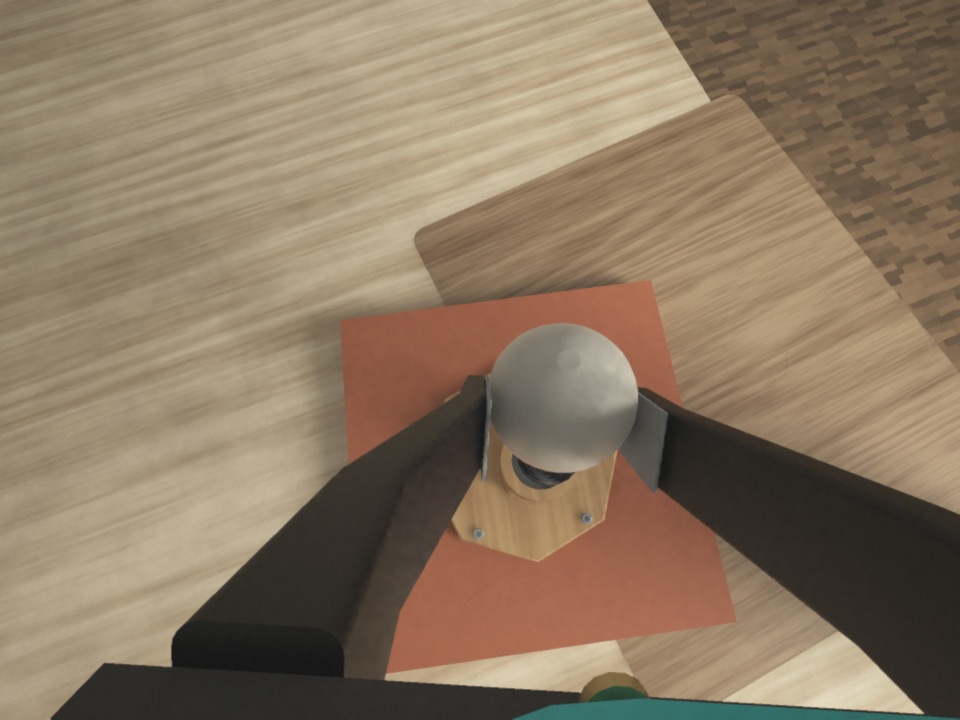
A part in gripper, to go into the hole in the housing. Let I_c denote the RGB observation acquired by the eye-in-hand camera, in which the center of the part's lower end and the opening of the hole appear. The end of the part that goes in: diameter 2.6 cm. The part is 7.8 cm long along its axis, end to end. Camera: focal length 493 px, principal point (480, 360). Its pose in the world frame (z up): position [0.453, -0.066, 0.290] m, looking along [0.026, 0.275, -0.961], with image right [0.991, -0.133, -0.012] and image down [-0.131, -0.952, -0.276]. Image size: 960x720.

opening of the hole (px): (539, 460)
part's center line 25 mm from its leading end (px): (552, 432)
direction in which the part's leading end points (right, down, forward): [0.04, 0.50, 0.86]
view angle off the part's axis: 19.9°
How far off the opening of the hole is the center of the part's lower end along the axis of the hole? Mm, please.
Hard to tell from nearly end-on: about 20 to 46 mm. A side view would settle it.
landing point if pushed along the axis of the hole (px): (538, 462)
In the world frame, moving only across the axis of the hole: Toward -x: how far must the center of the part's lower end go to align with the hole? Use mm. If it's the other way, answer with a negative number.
-1
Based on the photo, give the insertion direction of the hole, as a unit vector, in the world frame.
[0.00, 0.00, -1.00]
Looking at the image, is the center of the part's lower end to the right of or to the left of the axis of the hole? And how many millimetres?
1 mm left
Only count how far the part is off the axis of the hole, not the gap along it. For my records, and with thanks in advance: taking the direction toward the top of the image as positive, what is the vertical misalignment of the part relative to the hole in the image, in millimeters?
-1 mm
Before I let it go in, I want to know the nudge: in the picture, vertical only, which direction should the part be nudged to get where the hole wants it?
Up
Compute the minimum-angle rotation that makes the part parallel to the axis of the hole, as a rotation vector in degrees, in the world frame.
[14, 0, 0]
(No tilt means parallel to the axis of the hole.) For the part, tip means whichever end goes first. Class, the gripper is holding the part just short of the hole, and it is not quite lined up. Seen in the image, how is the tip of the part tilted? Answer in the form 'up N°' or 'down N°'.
down 14.2°
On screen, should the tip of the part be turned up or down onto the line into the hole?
up
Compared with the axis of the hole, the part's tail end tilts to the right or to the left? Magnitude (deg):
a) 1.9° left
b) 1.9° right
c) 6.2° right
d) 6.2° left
a
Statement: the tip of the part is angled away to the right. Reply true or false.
true
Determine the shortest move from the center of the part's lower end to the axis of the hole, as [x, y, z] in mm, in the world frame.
[0.8, 0.9, 0.0]
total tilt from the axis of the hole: 14.4°
